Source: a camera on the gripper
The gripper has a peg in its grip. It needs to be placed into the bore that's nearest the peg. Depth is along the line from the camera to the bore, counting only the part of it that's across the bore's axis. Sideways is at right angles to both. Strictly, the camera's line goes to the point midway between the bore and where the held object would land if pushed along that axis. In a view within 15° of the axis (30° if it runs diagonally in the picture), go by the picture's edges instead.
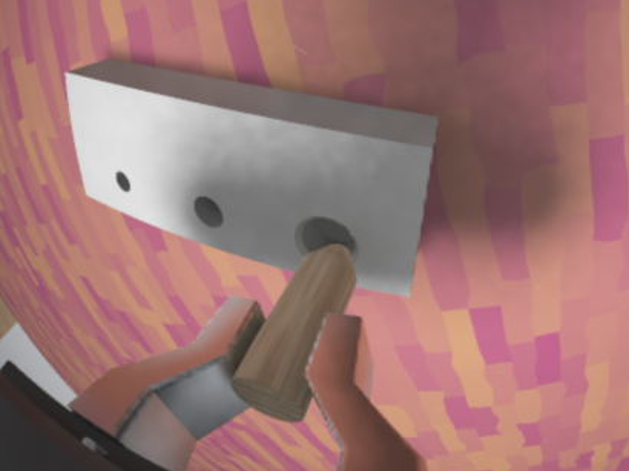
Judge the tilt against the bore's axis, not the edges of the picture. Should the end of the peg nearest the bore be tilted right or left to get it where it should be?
left
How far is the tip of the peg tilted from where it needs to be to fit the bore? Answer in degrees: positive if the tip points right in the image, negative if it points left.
+2°
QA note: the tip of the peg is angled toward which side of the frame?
Right
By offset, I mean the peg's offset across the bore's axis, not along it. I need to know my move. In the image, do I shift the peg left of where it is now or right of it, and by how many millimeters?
Left of it, 5 mm
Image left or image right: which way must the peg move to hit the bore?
Image left
